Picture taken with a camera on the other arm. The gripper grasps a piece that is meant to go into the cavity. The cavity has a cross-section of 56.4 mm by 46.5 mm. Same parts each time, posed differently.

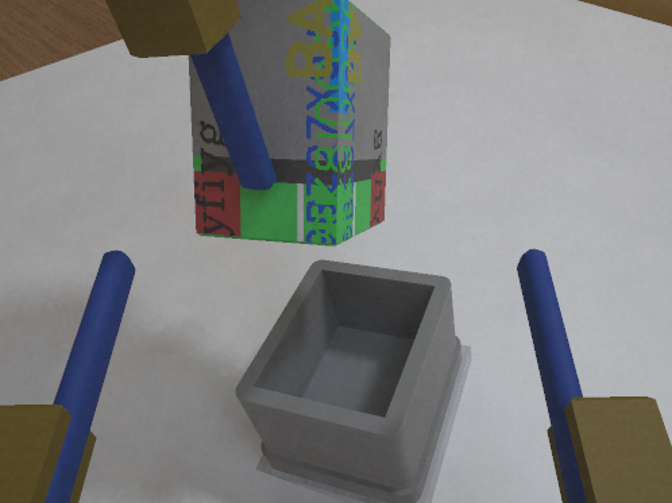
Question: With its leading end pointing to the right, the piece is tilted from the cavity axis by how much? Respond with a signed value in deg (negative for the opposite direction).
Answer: -17

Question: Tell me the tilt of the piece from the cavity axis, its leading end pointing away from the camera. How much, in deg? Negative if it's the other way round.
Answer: -28

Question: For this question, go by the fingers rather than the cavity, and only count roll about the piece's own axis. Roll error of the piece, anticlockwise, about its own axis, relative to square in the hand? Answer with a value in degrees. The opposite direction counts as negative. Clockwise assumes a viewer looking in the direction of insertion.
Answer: -1
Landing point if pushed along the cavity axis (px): (332, 326)
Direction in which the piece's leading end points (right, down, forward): [-0.03, 0.97, 0.22]
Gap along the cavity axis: 45.1 mm

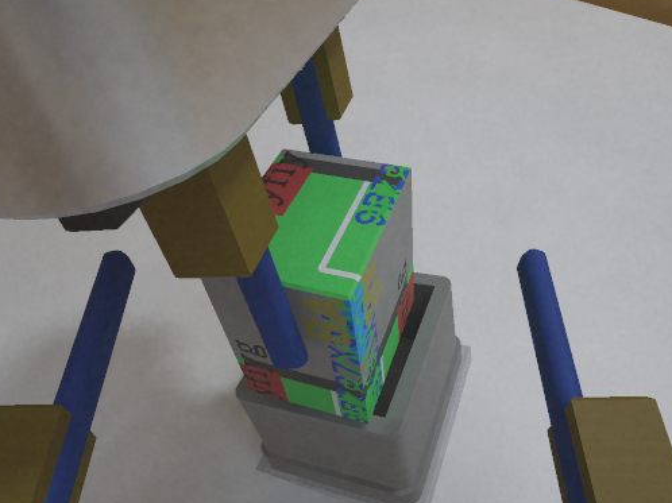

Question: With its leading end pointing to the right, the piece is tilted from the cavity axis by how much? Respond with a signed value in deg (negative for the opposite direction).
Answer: -4

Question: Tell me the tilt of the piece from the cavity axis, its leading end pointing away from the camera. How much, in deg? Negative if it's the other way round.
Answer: 5

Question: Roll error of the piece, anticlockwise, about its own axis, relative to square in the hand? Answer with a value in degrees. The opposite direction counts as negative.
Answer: -8
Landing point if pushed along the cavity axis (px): (339, 351)
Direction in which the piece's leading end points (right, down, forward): [0.06, 0.68, 0.73]
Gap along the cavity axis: 4.0 mm

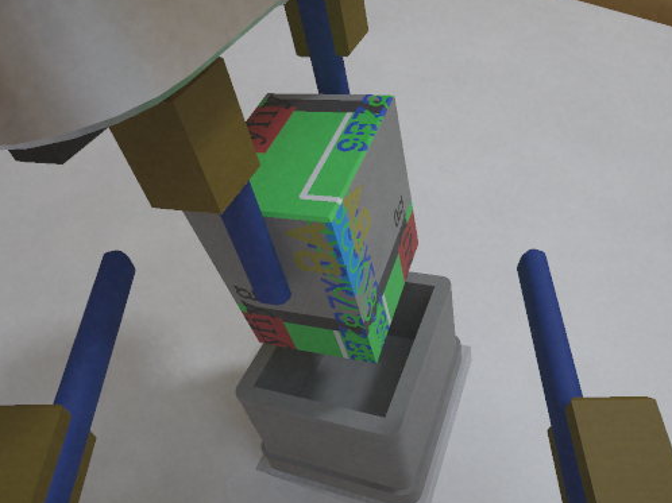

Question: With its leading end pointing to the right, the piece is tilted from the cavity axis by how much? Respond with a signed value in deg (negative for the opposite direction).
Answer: 2

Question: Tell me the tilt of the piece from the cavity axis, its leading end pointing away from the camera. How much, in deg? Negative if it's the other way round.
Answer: 4

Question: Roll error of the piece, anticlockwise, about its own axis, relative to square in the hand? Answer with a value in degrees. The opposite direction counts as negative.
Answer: 0
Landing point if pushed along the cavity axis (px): (352, 326)
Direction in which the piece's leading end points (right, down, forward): [0.17, 0.66, 0.74]
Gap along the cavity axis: 17.4 mm

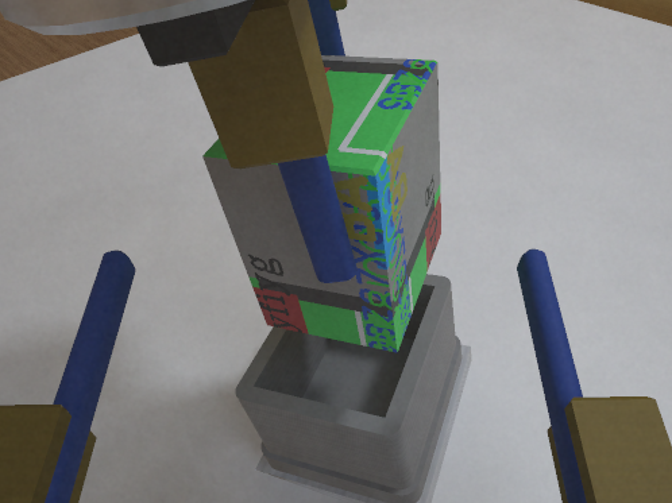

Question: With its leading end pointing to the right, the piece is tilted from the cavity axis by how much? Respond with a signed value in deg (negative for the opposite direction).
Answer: -2

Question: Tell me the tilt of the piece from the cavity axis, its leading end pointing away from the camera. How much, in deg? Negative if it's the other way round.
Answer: 2

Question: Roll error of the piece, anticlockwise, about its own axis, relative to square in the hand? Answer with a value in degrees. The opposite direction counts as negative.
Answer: -19
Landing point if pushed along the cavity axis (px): (374, 337)
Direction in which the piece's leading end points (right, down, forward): [0.10, 0.70, 0.71]
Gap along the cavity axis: 28.9 mm

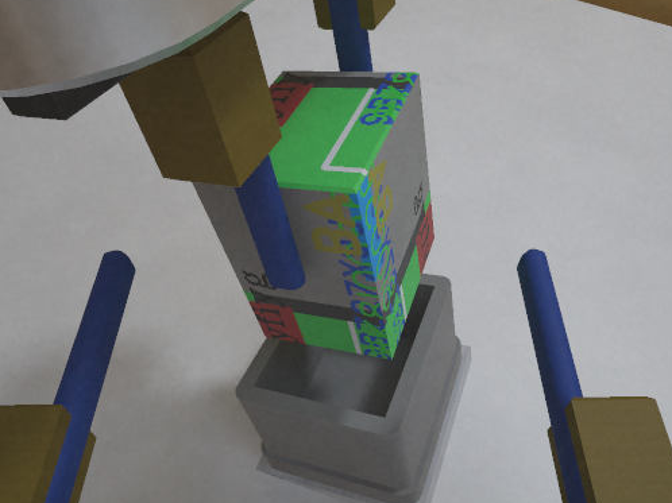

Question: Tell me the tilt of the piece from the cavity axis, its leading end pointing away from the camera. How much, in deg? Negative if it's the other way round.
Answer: 2

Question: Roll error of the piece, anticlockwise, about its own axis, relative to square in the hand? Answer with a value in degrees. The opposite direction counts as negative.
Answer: 2
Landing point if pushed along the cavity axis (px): (368, 337)
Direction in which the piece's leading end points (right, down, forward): [0.14, 0.69, 0.71]
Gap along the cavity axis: 25.2 mm

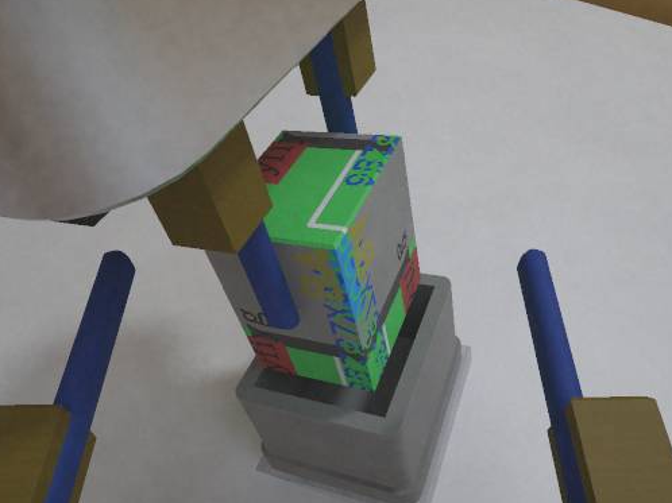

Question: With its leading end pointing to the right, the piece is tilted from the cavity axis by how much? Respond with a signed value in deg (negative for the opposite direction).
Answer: 0

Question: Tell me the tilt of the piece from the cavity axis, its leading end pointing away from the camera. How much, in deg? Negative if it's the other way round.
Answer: 0

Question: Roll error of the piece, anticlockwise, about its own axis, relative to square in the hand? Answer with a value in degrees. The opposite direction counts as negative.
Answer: 0
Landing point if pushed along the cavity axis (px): (348, 333)
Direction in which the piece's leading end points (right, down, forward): [0.15, 0.72, 0.68]
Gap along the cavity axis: 6.1 mm

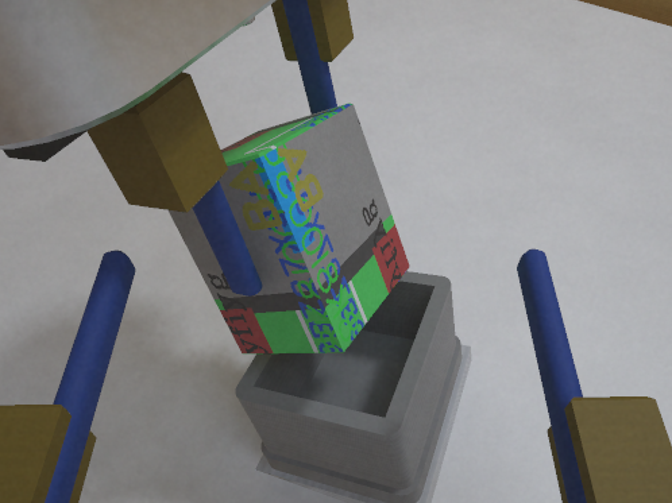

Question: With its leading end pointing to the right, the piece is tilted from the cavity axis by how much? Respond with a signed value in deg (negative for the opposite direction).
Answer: 6

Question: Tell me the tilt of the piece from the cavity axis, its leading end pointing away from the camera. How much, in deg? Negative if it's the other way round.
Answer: -21

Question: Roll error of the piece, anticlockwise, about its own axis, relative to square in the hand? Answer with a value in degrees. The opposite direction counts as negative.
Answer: 2
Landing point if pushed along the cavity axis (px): (339, 336)
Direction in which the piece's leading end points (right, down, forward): [0.33, 0.87, 0.38]
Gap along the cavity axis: 13.9 mm
